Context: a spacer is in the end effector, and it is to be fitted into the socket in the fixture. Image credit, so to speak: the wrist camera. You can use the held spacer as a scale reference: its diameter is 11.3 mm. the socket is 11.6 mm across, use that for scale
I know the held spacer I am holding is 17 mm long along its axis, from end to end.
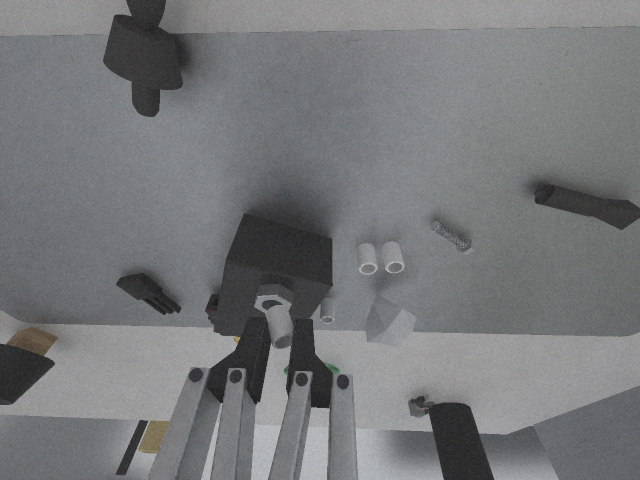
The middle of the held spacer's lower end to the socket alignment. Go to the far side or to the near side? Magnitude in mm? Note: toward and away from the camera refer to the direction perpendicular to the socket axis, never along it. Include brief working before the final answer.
Leading end at (276, 312), socket at (272, 305)
Gap along the axis ≈ 6.4 mm
Pushed straight in, it lands at (278, 301)
Its miss has a component of 5.4 px to the near side
Scale that way ≈ 1.02 px/mm
Offset = 5.4 / 1.02 = 5.3 mm
Answer: Far side, 5.3 mm
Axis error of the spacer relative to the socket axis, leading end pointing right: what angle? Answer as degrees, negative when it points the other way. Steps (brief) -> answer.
Leading end at (276, 312)
10 mm back along its center line: (281, 329)
If it were straight, that would be at (273, 331)
The difference has a component of 7.1 px right
At about 2.13 px/mm, that's 7.1 / 2.13 = 3.3 mm
Its tail end leans asin(3.3 / 10) = 19° that way, so its leading end points left
Answer: -19
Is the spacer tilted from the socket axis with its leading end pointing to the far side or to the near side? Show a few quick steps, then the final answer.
Leading end at (276, 312)
10 mm back along its center line: (281, 329)
If it were straight, that would be at (273, 331)
The difference has a component of 1.6 px to the near side
At about 0.99 px/mm, that's 1.6 / 0.99 = 1.6 mm
Its tail end leans asin(1.6 / 10) = 9° that way, so its leading end points to the far side
Answer: Far side
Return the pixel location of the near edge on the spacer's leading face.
(277, 305)
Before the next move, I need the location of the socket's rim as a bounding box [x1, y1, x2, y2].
[261, 299, 283, 311]
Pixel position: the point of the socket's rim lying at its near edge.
(273, 300)
